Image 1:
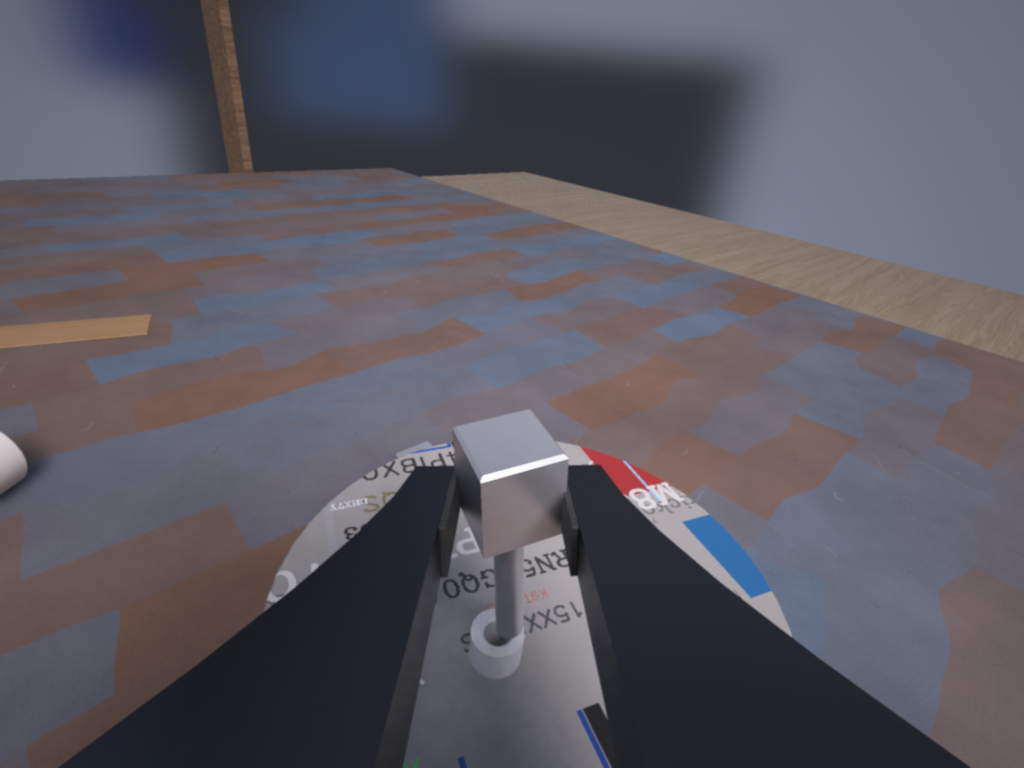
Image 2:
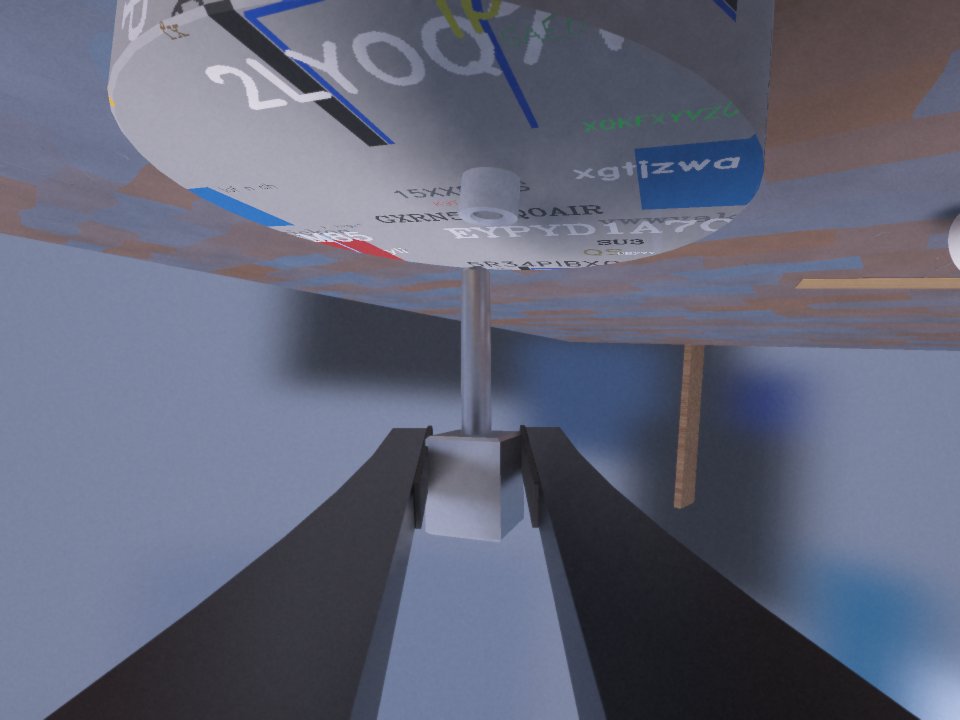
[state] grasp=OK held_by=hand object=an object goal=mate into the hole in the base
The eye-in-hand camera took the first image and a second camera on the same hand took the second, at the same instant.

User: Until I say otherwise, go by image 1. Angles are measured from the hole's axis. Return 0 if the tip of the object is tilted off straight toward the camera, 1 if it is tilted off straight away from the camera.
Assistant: 1
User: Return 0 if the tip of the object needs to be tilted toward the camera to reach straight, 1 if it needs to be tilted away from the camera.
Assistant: 0
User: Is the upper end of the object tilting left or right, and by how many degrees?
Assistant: Left, 5 degrees
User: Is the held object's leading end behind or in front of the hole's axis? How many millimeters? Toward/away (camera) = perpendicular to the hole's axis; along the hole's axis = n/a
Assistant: 6.6 mm in front
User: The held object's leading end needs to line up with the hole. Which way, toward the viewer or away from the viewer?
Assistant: Away
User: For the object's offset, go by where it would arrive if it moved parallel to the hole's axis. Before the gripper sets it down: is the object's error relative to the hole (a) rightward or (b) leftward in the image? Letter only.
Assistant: a
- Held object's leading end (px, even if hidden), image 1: (509, 627)
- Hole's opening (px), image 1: (497, 631)
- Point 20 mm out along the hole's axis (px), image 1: (505, 561)
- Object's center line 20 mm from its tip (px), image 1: (508, 550)
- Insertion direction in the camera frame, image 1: [-0.09, 0.86, 0.50]
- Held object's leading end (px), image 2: (475, 269)
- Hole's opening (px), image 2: (487, 217)
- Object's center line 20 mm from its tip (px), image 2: (476, 390)
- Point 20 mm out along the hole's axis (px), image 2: (478, 327)
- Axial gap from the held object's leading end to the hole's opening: 11.1 mm
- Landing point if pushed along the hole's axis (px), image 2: (480, 203)
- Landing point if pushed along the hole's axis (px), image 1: (504, 664)
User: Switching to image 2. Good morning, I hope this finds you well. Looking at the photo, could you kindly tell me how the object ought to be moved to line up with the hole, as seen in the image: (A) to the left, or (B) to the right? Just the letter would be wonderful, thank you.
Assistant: B
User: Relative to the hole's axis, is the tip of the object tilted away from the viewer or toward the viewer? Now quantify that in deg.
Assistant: 2° away
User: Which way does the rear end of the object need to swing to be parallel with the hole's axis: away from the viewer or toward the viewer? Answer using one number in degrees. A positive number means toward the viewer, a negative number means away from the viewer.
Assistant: -2
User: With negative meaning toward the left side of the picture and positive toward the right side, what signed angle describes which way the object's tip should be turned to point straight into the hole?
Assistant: +5°
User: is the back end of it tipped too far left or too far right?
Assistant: right
